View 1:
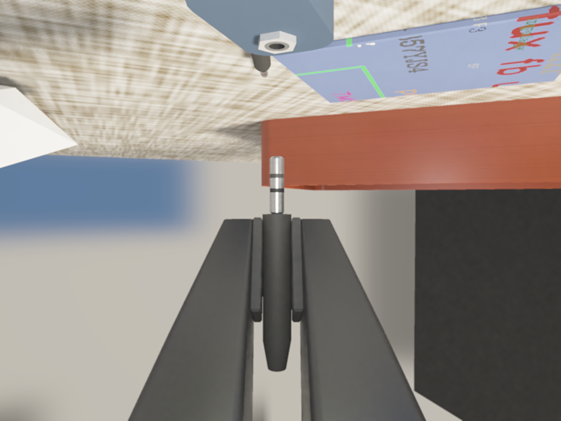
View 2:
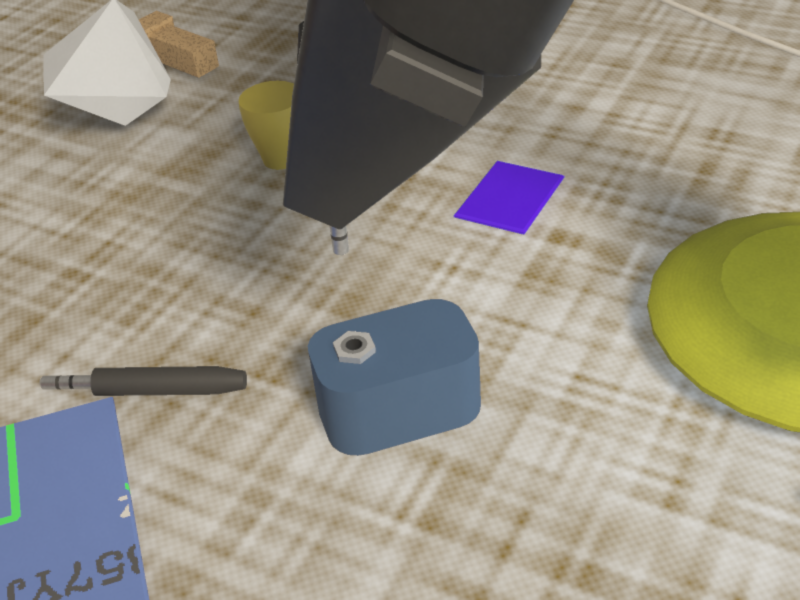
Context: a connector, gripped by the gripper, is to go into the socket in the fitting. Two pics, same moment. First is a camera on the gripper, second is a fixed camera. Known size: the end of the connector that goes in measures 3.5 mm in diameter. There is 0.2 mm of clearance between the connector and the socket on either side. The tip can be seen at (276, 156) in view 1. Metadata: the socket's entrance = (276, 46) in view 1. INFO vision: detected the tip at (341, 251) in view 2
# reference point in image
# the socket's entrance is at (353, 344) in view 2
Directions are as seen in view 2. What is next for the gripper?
It's lined up and straight, so push it straight in.

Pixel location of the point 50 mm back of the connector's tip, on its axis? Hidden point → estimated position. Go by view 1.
(276, 360)

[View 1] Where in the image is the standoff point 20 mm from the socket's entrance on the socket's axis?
(276, 129)

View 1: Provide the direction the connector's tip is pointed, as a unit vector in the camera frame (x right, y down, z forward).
[0.00, -1.00, -0.02]

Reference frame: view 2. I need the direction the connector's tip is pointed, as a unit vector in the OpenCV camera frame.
[0.07, 0.76, 0.64]

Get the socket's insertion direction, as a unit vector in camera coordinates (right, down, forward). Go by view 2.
[0.07, 0.76, 0.64]

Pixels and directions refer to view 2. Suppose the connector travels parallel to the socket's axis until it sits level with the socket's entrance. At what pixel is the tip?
(353, 344)

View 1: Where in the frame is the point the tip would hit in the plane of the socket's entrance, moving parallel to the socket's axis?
(276, 46)

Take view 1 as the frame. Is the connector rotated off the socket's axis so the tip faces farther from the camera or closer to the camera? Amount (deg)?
0°
